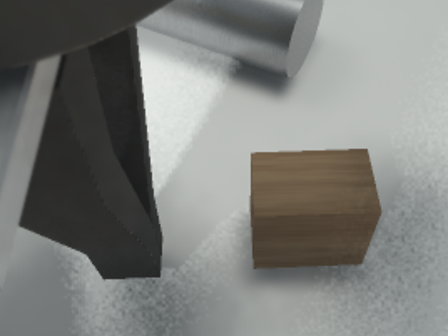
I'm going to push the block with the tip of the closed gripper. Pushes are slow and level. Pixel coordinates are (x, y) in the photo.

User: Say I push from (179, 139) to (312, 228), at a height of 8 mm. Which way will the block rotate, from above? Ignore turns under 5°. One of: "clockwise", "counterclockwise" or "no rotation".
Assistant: counterclockwise
